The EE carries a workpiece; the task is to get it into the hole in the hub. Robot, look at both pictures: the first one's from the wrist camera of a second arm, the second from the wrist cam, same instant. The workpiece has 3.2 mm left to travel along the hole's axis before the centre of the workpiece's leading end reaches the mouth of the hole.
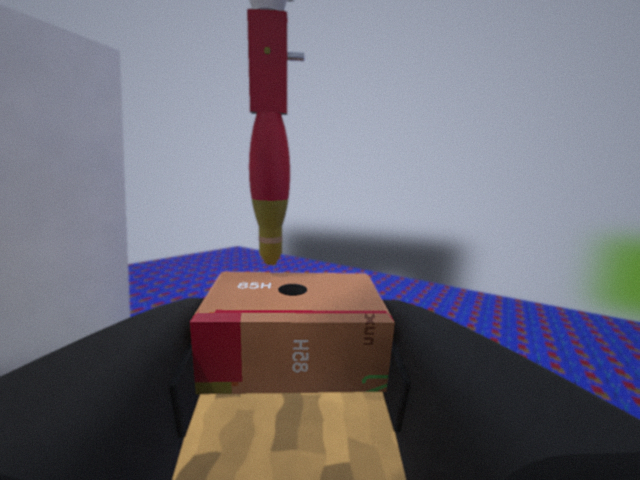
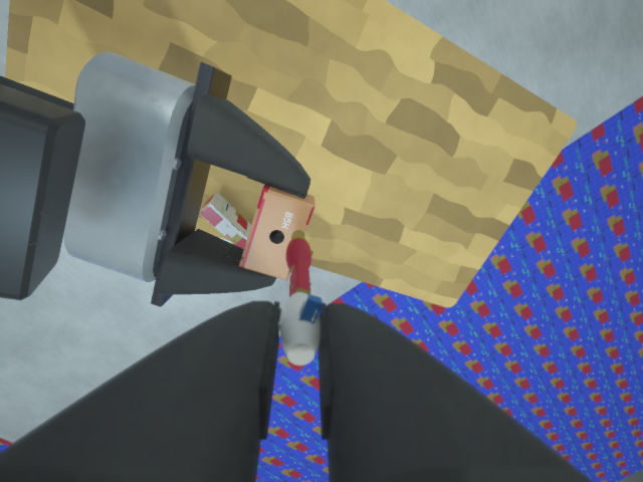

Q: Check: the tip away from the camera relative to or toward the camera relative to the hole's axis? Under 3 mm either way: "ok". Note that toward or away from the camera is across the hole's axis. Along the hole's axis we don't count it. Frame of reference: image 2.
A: Toward
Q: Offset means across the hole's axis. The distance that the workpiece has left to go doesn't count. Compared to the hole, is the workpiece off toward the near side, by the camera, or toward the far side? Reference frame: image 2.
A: Toward the near side, 4.1 mm.
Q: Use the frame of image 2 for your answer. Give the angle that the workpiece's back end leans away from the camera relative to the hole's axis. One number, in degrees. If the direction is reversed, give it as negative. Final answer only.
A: 0
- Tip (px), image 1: [270, 263]
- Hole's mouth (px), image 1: [292, 289]
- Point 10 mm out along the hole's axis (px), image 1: [293, 248]
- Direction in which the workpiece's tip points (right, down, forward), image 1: [-0.03, 0.97, 0.25]
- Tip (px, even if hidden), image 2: [298, 233]
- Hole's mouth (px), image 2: [276, 237]
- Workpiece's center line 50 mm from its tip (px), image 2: [299, 292]
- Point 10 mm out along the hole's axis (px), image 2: [274, 245]
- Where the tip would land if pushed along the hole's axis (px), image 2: [298, 231]
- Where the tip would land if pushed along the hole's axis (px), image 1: [270, 275]
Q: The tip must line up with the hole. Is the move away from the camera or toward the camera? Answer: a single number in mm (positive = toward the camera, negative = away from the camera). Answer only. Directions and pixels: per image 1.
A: 8.6
